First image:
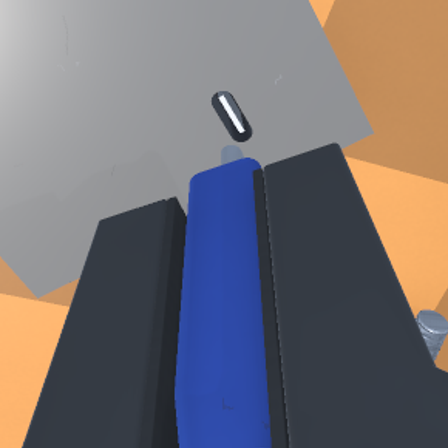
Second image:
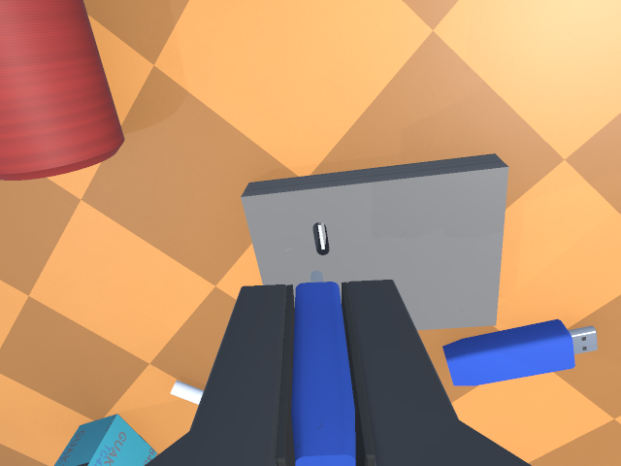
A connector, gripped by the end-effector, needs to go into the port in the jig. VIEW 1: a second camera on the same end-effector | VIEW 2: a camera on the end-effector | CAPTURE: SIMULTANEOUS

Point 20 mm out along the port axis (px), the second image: (315, 289)
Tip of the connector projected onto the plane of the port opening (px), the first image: (227, 107)
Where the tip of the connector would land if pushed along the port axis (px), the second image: (321, 245)
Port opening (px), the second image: (321, 239)

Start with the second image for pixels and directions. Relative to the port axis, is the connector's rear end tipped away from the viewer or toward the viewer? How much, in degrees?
1° toward
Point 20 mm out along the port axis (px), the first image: (248, 196)

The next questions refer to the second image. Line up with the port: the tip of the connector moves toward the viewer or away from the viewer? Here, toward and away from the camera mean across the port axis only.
Toward
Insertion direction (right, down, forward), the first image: [-0.09, -0.43, 0.90]
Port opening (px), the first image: (232, 117)
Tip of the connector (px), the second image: (317, 286)
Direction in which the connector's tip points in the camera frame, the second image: [-0.01, -0.47, 0.88]

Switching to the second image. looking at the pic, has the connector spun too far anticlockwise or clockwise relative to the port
clockwise

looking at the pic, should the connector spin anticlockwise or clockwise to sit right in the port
anticlockwise
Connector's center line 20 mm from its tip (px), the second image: (320, 360)

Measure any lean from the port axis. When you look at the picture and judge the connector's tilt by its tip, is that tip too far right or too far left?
The tip is too far left.

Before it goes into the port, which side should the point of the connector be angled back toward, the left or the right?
It should be angled back toward the right.
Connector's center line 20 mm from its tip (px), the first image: (245, 294)
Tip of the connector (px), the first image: (240, 171)
